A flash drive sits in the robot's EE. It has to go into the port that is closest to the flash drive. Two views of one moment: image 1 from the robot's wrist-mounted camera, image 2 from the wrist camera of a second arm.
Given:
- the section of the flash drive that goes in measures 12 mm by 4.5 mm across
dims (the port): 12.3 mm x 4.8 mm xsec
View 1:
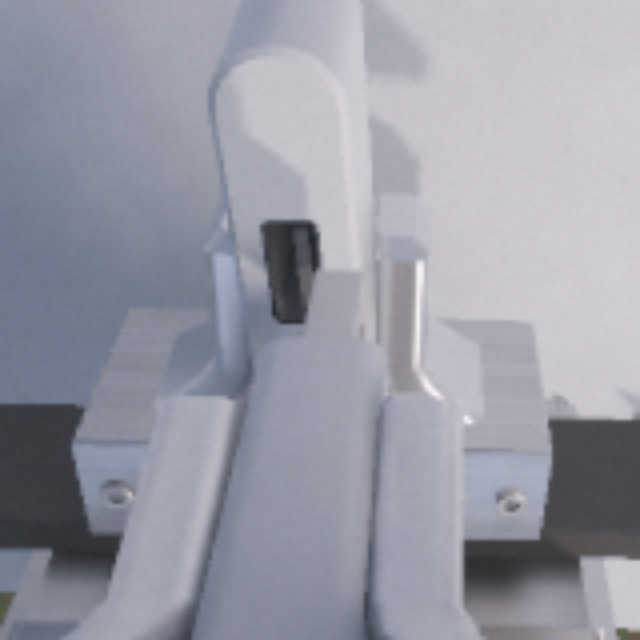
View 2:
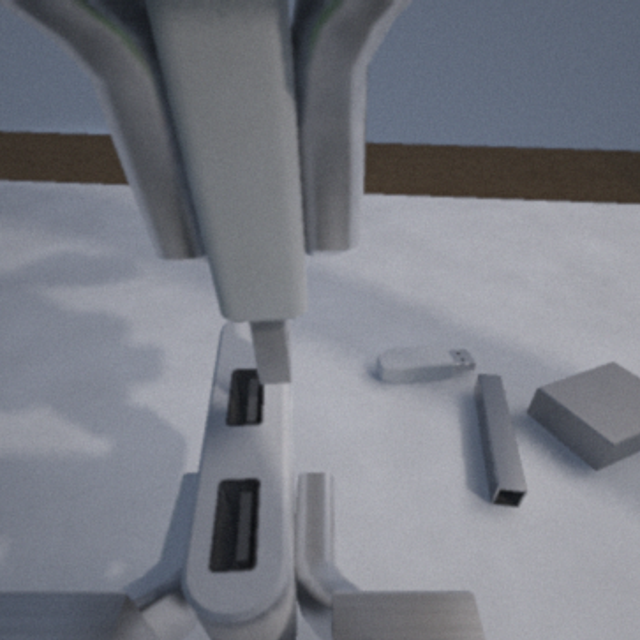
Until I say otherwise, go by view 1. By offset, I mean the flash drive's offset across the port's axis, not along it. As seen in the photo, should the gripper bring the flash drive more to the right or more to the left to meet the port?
It should bring it more to the left.

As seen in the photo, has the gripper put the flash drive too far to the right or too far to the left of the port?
It has put it too far to the right.

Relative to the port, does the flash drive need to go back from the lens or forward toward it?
Back from the lens, 1.2 mm.

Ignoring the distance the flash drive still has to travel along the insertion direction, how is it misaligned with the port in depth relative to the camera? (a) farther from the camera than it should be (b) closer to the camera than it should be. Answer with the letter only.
b

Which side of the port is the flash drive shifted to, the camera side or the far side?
The camera side, 1.2 mm.

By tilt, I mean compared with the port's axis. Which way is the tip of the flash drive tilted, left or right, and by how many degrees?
Right, 1.8 degrees

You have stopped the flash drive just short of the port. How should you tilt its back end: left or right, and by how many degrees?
Right, 1.8°
